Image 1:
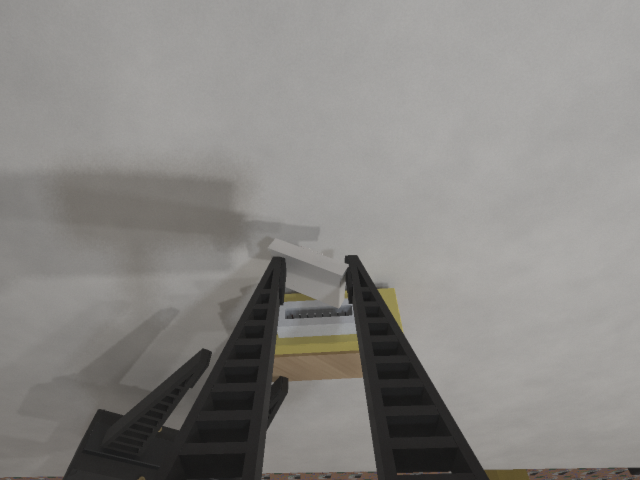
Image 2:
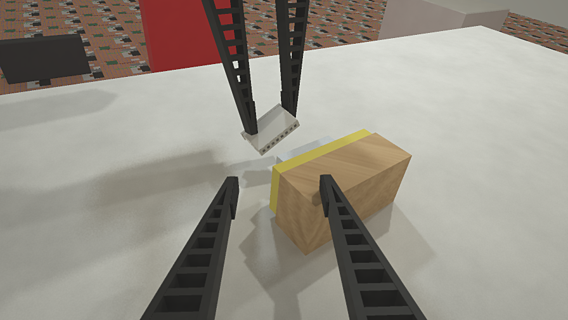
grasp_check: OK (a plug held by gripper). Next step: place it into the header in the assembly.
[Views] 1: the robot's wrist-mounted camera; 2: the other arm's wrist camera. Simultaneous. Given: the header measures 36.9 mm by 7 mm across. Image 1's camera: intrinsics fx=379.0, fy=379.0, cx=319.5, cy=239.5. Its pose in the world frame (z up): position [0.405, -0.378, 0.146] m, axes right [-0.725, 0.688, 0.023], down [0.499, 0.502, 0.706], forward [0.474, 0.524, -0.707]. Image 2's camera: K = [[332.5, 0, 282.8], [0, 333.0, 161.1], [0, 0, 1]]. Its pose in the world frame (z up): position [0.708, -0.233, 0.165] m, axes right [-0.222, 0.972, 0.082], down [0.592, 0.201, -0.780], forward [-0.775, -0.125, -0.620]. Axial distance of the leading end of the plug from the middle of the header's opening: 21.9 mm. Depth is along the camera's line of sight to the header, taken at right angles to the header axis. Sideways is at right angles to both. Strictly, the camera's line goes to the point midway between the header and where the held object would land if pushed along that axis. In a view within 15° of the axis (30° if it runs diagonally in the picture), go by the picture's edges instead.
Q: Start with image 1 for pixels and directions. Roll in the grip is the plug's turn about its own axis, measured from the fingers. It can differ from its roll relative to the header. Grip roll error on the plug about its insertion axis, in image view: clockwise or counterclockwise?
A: clockwise

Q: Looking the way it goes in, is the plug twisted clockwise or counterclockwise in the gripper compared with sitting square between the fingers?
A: It's twisted clockwise in the gripper.

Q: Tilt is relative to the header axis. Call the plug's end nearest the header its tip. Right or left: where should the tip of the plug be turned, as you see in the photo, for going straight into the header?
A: right

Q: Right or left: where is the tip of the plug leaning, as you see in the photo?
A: left

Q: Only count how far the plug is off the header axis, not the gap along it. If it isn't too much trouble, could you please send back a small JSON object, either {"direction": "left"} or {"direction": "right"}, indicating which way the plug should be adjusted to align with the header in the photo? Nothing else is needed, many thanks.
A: {"direction": "right"}

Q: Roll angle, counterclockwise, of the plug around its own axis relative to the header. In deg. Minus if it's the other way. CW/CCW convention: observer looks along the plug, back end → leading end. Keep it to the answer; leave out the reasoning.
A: -28

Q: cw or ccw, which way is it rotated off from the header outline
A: cw
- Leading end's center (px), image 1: (308, 290)
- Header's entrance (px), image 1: (318, 312)
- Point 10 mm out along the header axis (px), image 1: (317, 301)
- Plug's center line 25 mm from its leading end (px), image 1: (307, 257)
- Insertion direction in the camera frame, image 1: [0.06, 0.71, 0.71]
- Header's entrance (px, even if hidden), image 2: (302, 154)
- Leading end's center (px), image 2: (279, 138)
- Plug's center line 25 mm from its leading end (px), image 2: (261, 121)
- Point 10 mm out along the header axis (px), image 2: (293, 147)
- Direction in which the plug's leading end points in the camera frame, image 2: [0.56, 0.55, -0.62]
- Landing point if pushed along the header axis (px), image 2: (298, 153)
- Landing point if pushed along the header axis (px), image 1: (312, 315)

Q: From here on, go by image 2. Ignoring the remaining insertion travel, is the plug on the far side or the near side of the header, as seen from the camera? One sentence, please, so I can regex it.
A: It is on the near side.
